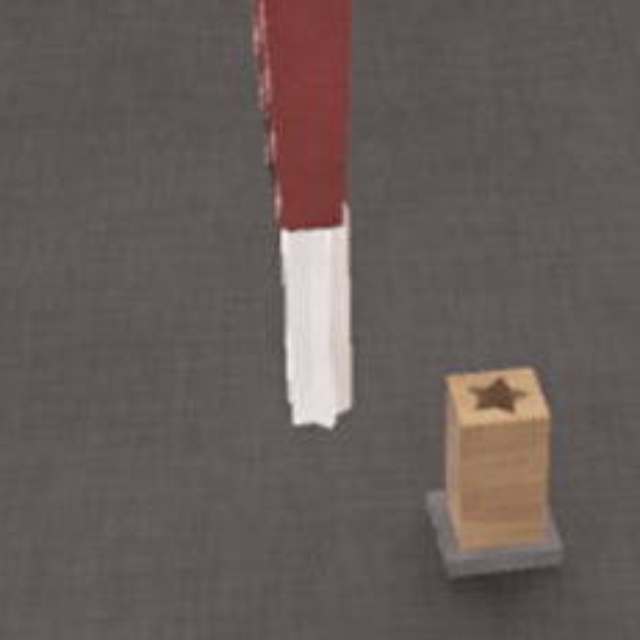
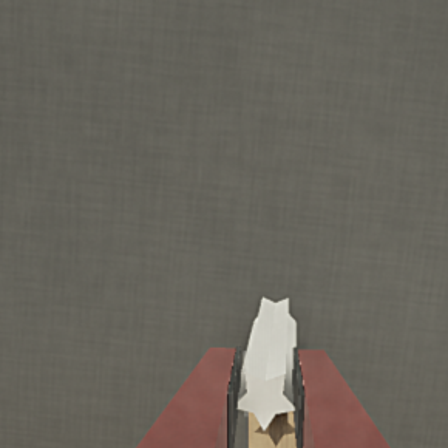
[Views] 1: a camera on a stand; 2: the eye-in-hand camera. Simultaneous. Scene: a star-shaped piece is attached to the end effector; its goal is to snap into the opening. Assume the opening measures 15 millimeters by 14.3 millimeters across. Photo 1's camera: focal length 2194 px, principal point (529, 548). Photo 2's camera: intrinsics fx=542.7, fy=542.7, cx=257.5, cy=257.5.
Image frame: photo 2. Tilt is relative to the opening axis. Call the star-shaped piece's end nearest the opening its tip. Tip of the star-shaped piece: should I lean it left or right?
Left.

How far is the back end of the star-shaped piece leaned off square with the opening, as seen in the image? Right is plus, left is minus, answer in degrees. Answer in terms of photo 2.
-2°

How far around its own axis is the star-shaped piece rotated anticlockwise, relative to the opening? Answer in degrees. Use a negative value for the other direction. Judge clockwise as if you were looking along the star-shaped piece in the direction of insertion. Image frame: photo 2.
-1

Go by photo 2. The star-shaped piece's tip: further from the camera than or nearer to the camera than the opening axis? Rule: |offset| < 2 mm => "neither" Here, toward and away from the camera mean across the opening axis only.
nearer

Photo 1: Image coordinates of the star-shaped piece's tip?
(318, 410)

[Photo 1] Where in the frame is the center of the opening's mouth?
(497, 396)

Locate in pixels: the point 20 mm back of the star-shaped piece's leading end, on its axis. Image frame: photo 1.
(315, 335)

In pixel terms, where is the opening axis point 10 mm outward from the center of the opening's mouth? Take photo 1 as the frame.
(498, 359)

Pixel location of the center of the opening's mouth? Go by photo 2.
(276, 425)

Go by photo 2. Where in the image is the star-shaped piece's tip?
(275, 314)

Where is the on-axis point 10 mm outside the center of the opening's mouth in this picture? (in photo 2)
(276, 440)

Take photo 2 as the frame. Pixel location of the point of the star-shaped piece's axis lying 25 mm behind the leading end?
(272, 338)

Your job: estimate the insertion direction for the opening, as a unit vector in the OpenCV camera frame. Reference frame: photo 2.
[0.02, -0.16, 0.99]

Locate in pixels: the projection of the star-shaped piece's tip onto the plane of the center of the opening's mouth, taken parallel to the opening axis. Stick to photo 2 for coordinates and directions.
(275, 313)

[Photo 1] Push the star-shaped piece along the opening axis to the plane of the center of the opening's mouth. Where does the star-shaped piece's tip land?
(318, 416)
